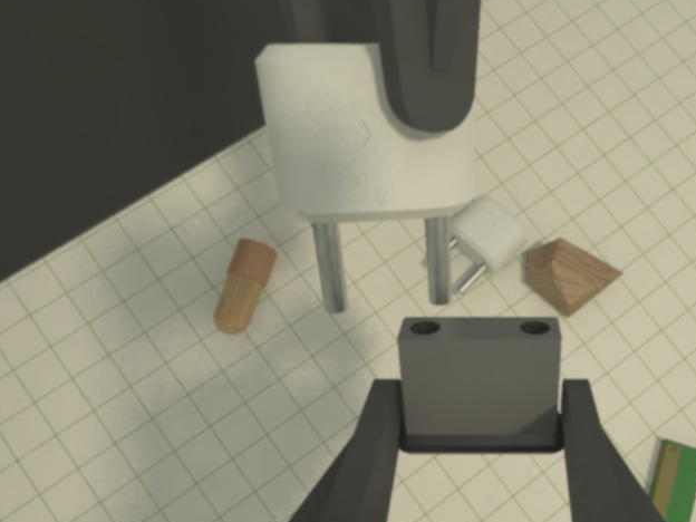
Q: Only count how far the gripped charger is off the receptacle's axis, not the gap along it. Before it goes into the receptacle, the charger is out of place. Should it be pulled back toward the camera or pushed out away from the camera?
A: Pulled back
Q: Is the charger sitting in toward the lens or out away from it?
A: out
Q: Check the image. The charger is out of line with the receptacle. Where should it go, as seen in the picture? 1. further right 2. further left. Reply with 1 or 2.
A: 1
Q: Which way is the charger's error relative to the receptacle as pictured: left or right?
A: Left
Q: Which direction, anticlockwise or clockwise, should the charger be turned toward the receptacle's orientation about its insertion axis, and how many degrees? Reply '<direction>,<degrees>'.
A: clockwise,11
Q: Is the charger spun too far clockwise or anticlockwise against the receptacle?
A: anticlockwise
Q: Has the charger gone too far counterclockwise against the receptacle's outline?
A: Yes
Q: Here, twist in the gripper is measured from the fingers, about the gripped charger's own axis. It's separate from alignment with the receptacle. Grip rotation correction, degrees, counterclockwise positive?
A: +28°
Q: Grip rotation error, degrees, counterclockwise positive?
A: -28°
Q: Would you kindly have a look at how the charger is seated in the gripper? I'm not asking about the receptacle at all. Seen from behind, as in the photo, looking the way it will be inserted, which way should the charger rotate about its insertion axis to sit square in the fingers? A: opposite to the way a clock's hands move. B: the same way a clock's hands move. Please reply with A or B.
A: A
